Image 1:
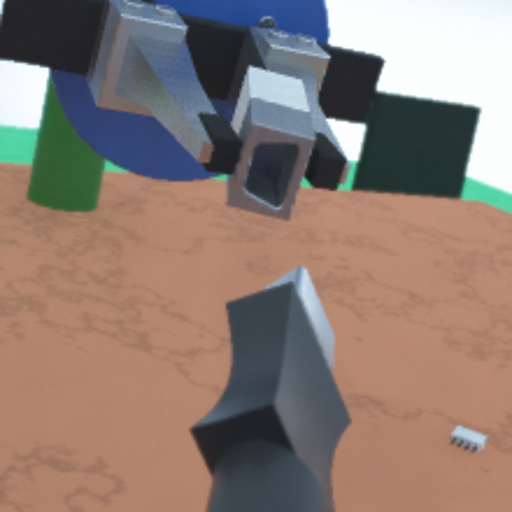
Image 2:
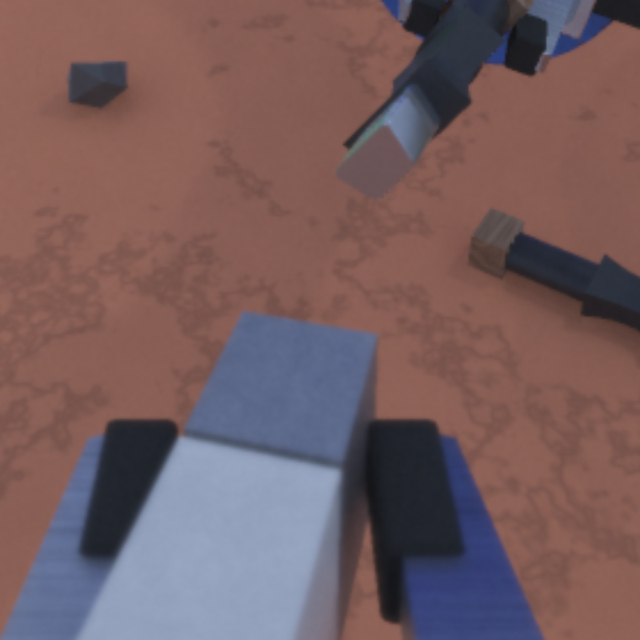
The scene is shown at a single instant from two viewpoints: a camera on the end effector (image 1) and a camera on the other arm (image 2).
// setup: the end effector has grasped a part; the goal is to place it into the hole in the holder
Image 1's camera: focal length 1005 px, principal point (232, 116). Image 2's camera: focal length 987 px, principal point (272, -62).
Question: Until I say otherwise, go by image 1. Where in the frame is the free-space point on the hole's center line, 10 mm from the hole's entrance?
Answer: (272, 192)
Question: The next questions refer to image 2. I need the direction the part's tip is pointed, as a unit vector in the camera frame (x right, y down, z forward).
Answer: [-0.39, 0.23, -0.89]
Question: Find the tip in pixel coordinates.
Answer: (376, 166)
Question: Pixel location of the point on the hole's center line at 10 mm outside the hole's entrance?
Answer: (331, 339)
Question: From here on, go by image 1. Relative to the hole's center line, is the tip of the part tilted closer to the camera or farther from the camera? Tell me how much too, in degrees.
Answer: 3° farther
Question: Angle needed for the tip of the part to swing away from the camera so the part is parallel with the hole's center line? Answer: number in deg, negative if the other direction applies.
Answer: -3
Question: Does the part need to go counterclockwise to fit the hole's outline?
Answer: No
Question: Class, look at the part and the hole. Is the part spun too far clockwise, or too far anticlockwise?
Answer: anticlockwise
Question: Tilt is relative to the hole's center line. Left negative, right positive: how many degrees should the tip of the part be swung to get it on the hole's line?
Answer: -7°
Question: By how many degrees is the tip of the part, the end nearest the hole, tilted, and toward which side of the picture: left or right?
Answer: 7° to the right
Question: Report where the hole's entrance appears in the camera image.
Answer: (270, 172)
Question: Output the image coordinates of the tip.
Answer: (296, 309)
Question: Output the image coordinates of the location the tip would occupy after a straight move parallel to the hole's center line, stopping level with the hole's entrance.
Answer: (280, 180)
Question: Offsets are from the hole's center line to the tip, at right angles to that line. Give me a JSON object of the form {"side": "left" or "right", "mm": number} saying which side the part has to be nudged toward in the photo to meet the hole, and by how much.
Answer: {"side": "left", "mm": 1.8}
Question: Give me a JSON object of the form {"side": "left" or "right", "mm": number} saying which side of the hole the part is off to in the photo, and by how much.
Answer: {"side": "right", "mm": 1.8}
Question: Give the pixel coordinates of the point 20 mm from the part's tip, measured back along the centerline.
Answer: (286, 379)
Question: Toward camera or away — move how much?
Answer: 1.8 mm toward the camera.
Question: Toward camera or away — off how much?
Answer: 1.8 mm away from the camera.
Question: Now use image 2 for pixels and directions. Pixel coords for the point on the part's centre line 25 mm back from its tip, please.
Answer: (420, 102)
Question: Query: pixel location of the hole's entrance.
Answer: (309, 402)
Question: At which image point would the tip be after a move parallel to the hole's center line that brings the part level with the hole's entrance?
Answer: (286, 406)
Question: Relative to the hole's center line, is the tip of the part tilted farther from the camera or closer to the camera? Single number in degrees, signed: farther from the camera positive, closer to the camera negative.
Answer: 2
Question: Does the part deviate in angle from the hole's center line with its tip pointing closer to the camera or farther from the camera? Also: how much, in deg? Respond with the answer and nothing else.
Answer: 2° farther
